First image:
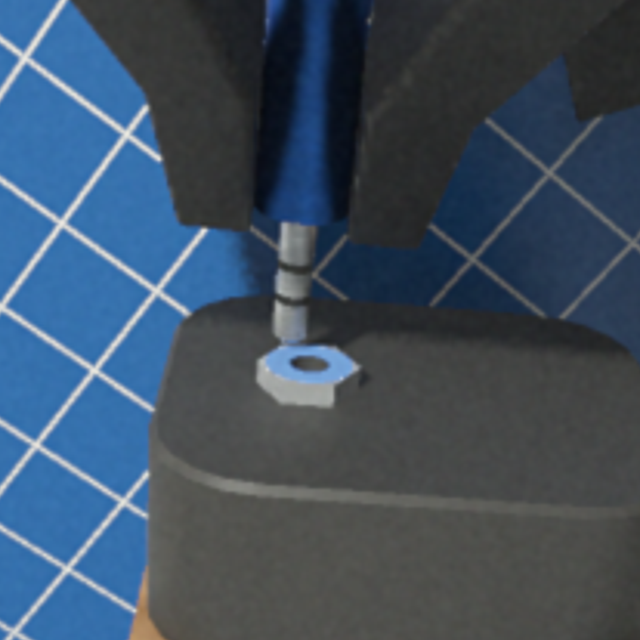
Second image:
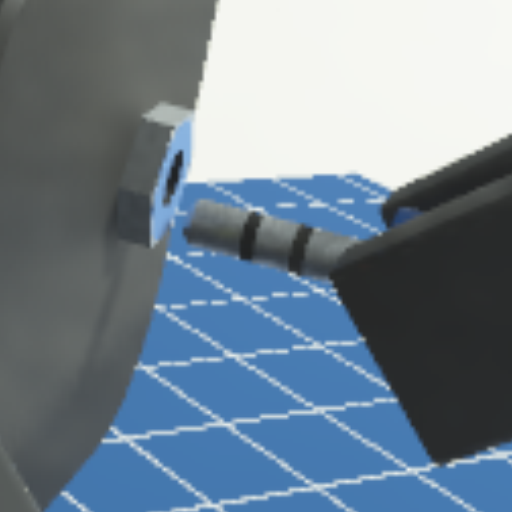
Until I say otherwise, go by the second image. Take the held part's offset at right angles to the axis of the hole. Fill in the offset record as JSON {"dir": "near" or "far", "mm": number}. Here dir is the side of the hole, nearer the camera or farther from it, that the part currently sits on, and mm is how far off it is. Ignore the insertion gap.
{"dir": "far", "mm": 3.1}
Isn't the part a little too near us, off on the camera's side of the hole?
No
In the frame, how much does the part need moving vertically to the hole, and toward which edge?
2.5 mm, toward the top edge
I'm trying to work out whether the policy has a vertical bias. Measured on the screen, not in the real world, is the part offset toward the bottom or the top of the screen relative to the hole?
Bottom
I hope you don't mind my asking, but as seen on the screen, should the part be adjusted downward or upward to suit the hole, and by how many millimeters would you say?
Upward, 2.5 mm
